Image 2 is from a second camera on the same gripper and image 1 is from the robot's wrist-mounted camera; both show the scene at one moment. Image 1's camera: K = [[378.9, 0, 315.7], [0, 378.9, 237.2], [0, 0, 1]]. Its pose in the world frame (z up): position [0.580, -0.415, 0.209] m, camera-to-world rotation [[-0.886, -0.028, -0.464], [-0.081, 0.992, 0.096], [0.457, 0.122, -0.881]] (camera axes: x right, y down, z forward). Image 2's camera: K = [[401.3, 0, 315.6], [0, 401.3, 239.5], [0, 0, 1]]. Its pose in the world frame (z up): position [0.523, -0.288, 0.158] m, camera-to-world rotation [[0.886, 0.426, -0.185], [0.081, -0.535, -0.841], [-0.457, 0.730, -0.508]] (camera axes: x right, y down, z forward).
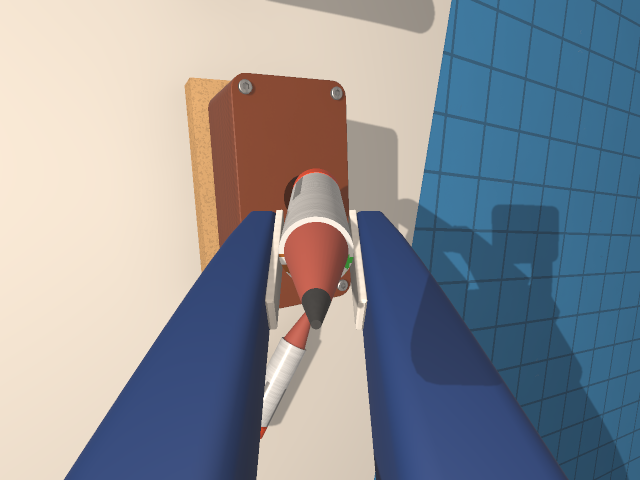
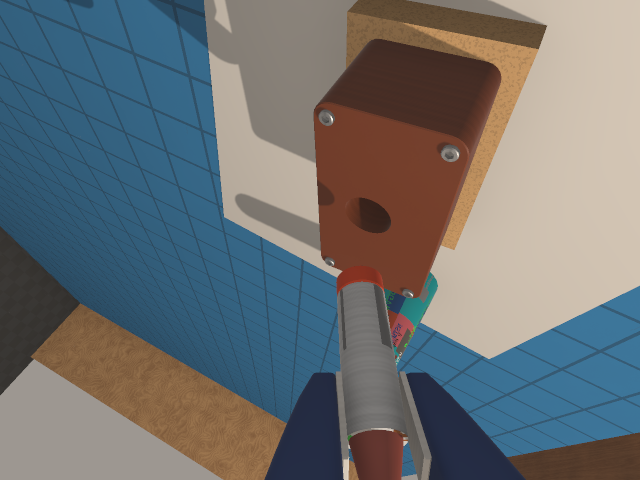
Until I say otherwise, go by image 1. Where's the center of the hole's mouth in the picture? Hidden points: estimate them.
(305, 197)
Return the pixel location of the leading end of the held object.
(316, 190)
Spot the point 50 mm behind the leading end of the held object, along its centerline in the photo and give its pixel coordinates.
(316, 240)
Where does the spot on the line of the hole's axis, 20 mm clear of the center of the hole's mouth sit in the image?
(327, 198)
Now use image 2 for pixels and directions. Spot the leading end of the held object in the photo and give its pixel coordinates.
(358, 279)
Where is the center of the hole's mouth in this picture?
(367, 216)
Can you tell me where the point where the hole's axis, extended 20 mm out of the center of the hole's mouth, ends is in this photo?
(346, 253)
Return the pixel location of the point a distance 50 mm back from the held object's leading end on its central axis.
(373, 414)
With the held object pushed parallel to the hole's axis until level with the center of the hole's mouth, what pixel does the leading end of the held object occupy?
(385, 228)
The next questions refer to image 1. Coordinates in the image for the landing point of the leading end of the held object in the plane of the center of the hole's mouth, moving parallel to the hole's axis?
(287, 190)
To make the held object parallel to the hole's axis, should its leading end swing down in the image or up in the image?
Down
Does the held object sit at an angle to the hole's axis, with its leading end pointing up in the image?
Yes
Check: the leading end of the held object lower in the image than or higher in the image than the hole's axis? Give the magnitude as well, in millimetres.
Higher, 3 mm
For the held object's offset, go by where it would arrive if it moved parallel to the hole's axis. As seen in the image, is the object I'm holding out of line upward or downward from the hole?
upward
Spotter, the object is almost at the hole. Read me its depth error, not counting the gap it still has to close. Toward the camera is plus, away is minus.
+8 mm
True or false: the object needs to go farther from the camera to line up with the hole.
True
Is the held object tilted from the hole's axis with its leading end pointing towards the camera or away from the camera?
Away
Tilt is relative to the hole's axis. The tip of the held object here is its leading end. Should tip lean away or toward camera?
toward
